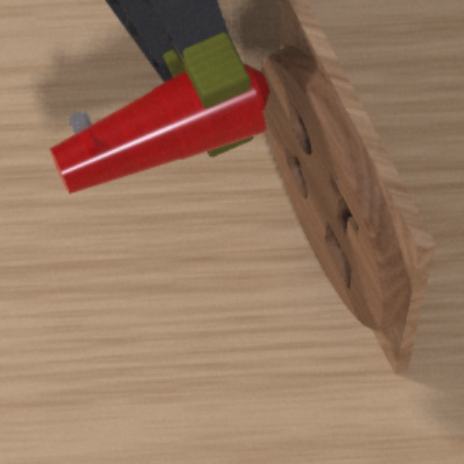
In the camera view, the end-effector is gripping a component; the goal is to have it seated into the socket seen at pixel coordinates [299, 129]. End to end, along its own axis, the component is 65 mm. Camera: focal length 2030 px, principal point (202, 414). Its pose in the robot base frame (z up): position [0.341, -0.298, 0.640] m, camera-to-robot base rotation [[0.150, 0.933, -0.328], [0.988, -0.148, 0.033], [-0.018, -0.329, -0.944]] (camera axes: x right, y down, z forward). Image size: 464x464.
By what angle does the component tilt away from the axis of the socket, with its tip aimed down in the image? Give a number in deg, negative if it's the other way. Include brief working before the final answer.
Tip at (264, 82)
50 mm back along its center line: (106, 151)
If it were straight, that would be at (105, 146)
The difference has a component of 4.1 px down in the image
At about 3.53 px/mm, that's 4.1 / 3.53 = 1.2 mm
Its back end leans asin(1.2 / 50) = 1° that way, so its tip points up in the image
So: -1
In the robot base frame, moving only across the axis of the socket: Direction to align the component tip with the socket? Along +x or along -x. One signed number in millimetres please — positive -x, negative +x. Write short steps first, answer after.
Move down in the image ≈ 16.4 mm, along [0.87, 0.24, -0.43]
Move farther from the camera ≈ 13.2 mm, along [-0.41, -0.11, -0.90]
x: 16.4 × 0.87 + 13.2 × -0.41 = 8.9 mm
So: -8.9
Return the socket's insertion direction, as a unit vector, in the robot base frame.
[-0.26, 0.96, 0.00]
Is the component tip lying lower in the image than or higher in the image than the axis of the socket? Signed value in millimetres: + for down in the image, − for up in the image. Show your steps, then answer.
Tip at (264, 82), socket at (299, 129)
Gap along the axis ≈ 7.2 mm
Pushed straight in, it lands at (287, 72)
Its miss has a component of 56.4 px up in the image
Scale that way ≈ 3.45 px/mm
Offset = 56.4 / 3.45 = 16.3 mm
So: -16.3
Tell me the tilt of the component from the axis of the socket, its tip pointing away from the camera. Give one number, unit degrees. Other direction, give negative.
-2
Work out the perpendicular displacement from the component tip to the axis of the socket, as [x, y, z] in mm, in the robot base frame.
[8.8, 2.4, -18.9]
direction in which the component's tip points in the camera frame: [0.91, -0.41, 0.08]
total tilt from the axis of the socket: 3 degrees
